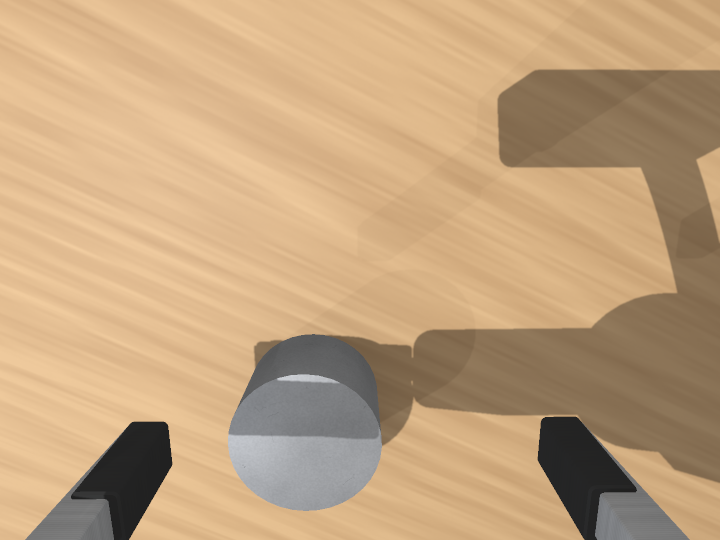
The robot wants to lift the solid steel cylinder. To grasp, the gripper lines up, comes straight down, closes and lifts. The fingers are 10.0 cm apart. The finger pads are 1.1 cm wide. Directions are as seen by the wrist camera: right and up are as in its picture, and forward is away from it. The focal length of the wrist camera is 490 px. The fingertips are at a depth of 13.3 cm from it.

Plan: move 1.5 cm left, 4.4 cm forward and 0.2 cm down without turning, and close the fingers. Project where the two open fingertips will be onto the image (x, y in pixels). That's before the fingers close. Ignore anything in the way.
[175, 406] and [452, 403]

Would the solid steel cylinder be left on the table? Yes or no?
No

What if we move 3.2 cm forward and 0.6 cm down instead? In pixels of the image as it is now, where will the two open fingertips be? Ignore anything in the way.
[207, 428] and [504, 425]

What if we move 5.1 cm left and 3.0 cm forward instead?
[50, 412] and [352, 409]

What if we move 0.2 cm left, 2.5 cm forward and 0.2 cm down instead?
[193, 422] and [503, 418]
